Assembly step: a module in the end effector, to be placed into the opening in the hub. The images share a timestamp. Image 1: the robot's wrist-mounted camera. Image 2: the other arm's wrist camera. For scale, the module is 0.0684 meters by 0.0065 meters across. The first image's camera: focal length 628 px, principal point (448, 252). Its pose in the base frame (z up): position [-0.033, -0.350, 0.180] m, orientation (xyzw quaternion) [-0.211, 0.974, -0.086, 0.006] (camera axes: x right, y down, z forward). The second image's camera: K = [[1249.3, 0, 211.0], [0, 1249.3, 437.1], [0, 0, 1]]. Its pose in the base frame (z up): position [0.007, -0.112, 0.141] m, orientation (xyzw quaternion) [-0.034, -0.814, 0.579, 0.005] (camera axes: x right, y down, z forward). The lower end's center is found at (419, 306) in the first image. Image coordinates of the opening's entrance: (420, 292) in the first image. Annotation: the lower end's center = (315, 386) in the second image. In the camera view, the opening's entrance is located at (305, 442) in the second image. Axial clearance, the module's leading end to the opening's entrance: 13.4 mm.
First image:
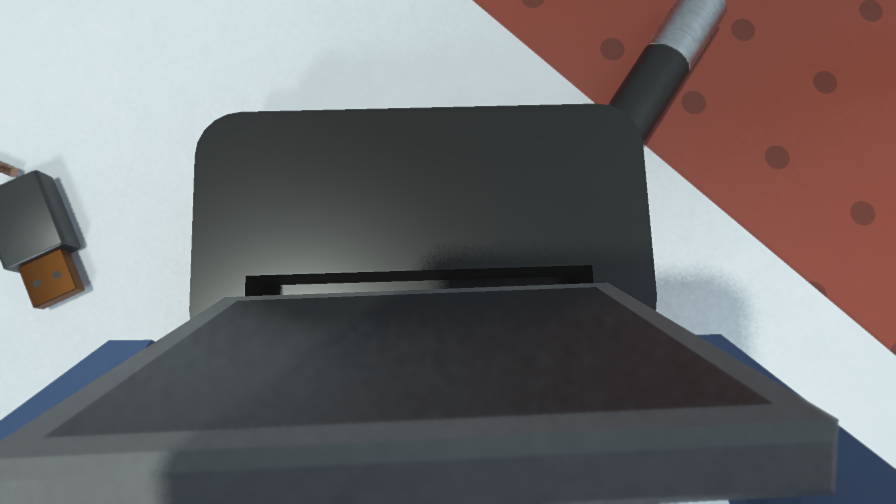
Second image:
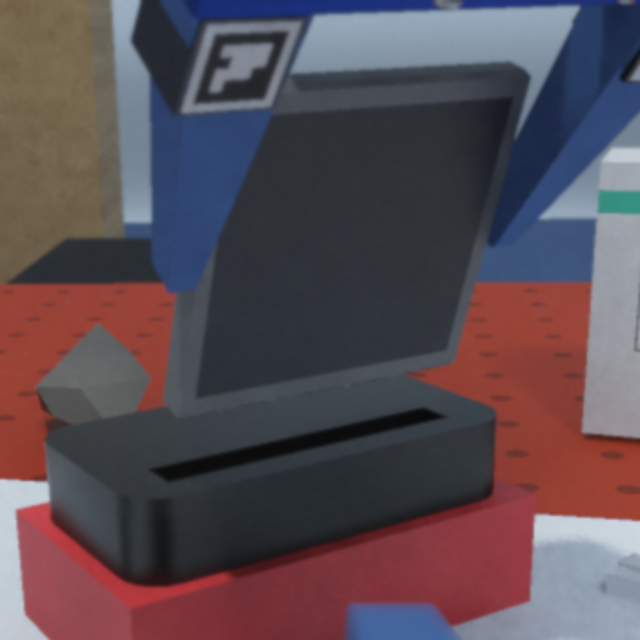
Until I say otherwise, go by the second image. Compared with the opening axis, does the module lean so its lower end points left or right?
Left
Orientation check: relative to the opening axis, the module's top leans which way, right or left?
Right
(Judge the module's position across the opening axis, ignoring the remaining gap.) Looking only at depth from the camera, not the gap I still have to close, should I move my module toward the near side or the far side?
Toward the far side.
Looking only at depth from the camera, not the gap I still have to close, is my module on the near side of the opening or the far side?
It's on the near side.
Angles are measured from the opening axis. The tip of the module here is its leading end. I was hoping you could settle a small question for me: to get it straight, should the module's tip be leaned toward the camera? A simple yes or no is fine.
Yes
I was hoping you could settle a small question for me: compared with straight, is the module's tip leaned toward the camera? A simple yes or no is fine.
No
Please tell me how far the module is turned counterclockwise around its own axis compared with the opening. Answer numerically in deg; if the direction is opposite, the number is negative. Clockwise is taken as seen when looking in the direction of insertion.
0
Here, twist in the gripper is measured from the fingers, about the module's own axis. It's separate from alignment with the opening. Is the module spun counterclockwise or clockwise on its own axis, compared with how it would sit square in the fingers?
Counterclockwise
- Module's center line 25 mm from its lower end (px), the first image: (418, 343)
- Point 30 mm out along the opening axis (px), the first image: (417, 271)
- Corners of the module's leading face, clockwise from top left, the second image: (170, 408), (433, 357), (444, 366), (180, 419)
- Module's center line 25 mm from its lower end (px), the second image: (336, 278)
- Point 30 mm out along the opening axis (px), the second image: (304, 304)
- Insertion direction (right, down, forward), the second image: [0.03, 0.94, 0.33]
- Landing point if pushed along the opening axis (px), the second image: (315, 447)
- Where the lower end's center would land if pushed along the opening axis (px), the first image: (420, 311)
